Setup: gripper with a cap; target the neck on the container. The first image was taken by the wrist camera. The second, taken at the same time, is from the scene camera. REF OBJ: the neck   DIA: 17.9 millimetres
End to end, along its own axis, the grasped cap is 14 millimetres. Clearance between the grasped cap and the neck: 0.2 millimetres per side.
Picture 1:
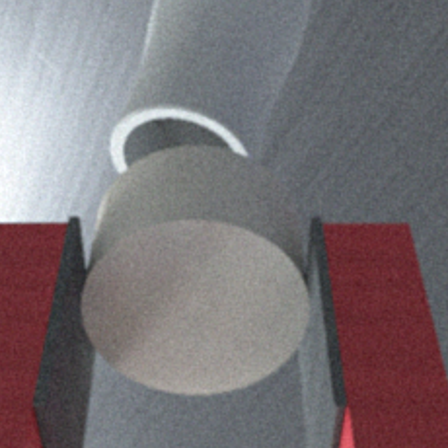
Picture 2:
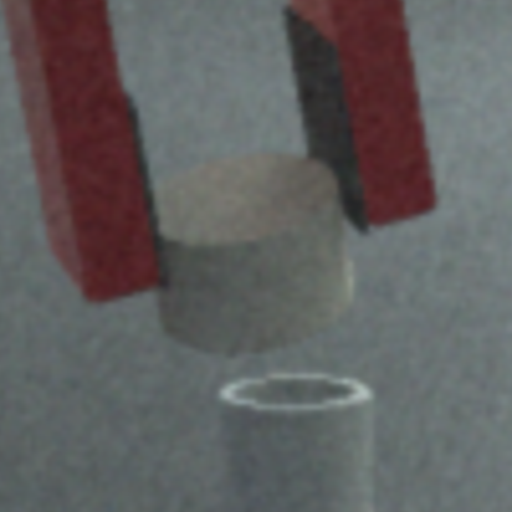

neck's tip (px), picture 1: x=181, y=163
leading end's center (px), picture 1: x=198, y=231
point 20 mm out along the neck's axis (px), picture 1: x=137, y=293
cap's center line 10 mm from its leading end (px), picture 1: x=196, y=287
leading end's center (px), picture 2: x=257, y=307
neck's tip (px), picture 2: x=294, y=391
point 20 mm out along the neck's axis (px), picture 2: x=293, y=220
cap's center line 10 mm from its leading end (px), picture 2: x=245, y=229
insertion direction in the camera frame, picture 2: [0.00, 1.00, 0.03]
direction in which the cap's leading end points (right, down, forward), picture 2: [0.11, 0.94, 0.32]
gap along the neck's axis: 10.2 mm
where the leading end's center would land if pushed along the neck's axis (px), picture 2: x=257, y=394
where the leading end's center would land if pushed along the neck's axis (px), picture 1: x=216, y=168
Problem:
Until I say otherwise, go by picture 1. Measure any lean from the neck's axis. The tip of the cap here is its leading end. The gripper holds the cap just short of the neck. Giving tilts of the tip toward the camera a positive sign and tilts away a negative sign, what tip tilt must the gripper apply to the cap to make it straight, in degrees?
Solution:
+17°
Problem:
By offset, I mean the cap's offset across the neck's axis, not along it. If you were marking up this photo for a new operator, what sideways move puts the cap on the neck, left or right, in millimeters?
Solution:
Left, 4.3 mm
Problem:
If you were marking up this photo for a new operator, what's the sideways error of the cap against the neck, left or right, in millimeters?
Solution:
Right, 4.3 mm
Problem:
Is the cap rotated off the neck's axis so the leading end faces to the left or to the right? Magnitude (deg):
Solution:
left, 8 degrees
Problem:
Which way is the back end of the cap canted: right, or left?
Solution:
It's canted right.
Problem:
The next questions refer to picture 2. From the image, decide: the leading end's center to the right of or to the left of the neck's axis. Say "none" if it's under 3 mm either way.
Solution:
left
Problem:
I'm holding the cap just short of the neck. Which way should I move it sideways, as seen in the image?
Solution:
Right.
